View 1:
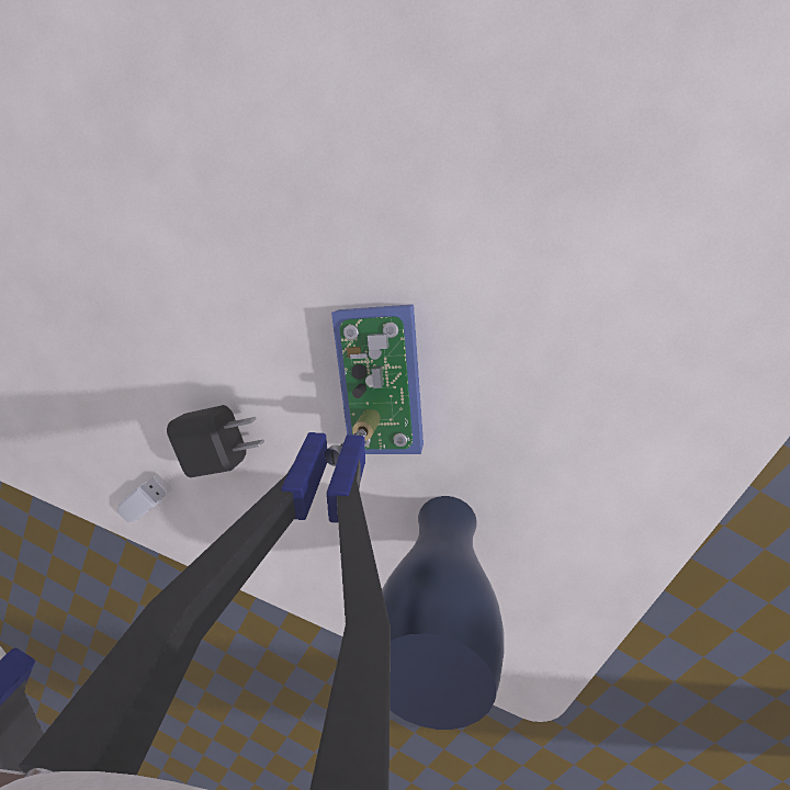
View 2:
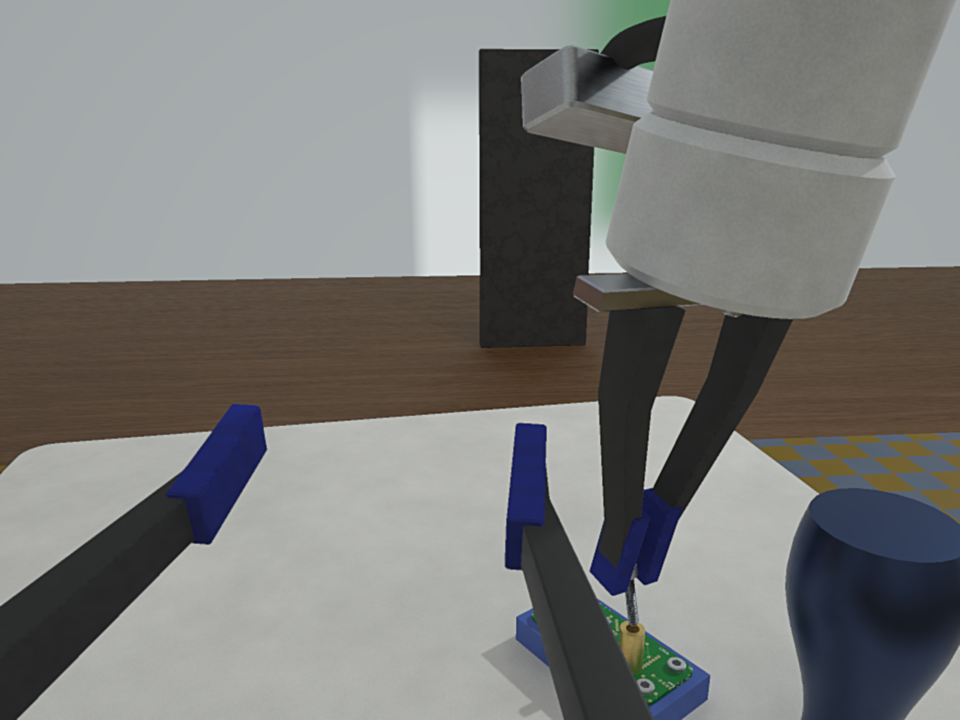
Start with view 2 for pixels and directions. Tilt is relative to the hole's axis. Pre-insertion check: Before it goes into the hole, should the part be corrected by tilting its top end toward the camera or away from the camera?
Its top end should be tilted 7.4° away from the camera.
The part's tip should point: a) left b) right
a
